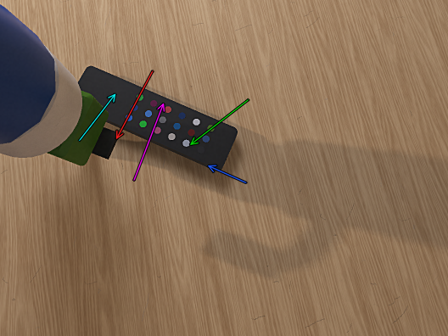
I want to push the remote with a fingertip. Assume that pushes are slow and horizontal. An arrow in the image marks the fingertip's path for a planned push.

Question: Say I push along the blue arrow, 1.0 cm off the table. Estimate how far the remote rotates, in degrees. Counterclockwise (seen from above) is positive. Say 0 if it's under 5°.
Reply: 0
